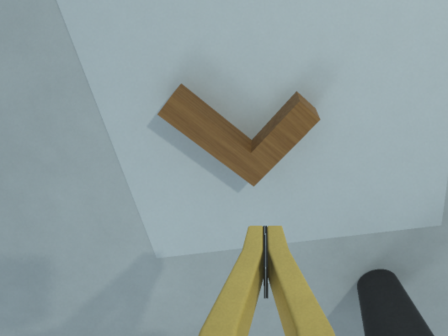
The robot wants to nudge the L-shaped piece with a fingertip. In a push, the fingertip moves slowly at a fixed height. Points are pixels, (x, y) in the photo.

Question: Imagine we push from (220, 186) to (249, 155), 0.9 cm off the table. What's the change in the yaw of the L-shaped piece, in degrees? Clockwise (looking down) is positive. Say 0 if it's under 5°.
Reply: -21
